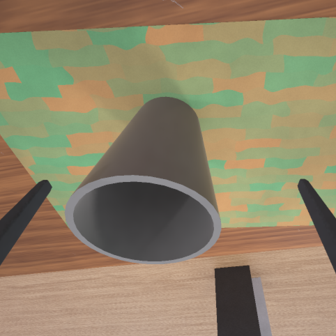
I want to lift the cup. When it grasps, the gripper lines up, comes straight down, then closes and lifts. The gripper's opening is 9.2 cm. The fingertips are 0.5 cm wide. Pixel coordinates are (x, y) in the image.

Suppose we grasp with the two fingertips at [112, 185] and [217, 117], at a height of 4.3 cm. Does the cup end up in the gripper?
Yes.
